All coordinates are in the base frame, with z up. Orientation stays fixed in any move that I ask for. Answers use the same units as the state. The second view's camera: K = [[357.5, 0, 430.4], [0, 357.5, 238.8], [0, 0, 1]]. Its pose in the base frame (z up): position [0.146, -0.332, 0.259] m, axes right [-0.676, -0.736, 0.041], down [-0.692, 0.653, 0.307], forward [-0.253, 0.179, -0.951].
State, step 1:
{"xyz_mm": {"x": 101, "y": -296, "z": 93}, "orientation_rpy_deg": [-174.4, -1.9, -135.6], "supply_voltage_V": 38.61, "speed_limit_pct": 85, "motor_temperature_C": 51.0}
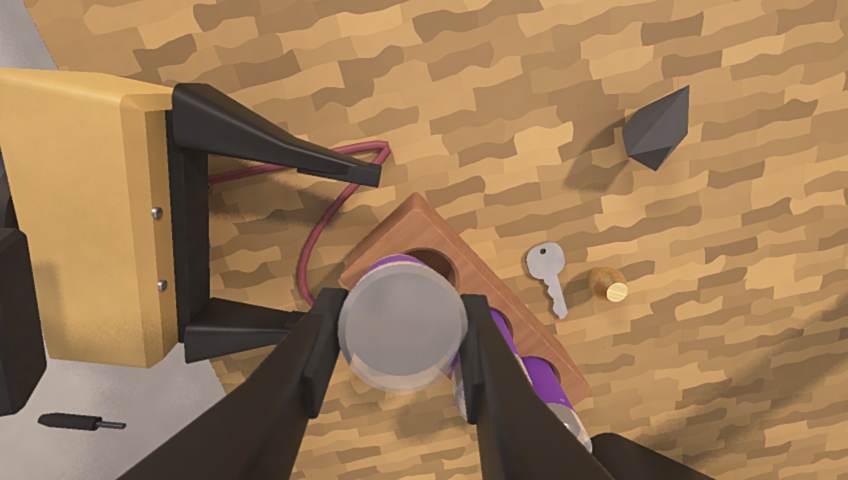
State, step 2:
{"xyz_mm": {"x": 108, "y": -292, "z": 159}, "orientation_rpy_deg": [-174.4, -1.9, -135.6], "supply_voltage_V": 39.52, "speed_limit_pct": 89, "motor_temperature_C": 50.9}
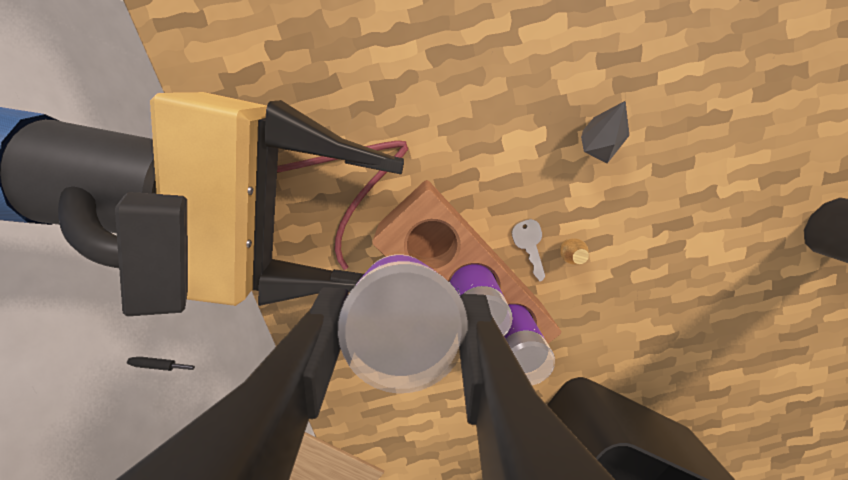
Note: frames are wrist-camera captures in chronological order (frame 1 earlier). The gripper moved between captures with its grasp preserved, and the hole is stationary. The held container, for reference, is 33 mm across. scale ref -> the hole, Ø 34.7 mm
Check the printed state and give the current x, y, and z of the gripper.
{"x": 108, "y": -292, "z": 159}

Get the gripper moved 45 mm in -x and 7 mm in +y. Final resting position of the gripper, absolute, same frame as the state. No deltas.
{"x": 63, "y": -285, "z": 159}

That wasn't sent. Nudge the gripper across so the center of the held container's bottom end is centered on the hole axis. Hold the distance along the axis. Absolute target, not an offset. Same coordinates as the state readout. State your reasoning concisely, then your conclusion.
Now at {"x": 108, "y": -292, "z": 159}
Move by {"x": -19, "y": -8, "z": 0}
x: 108 - 19 = 89
y: -292 - 8 = -300
z: 159 + 0 = 159
Answer: {"x": 89, "y": -300, "z": 159}
